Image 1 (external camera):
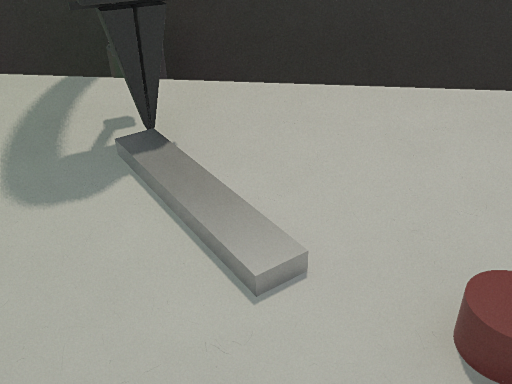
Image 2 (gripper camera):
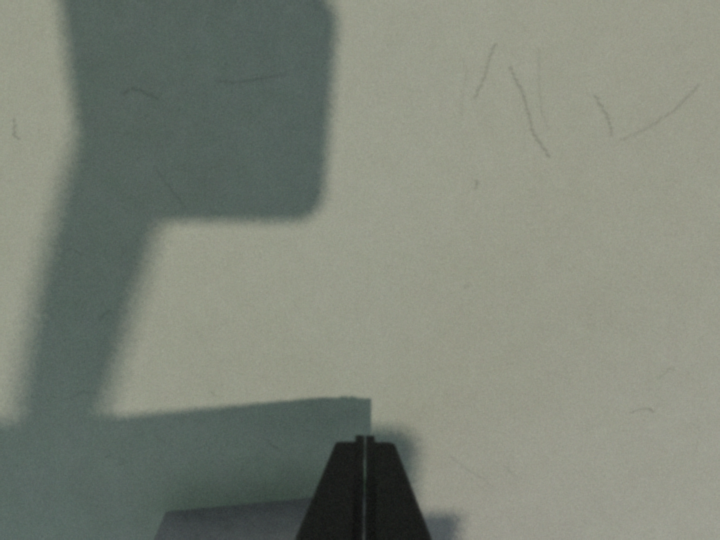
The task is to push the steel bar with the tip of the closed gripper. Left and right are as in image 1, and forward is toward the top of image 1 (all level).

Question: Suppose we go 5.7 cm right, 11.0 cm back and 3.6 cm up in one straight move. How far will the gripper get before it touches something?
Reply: About 1.0 cm
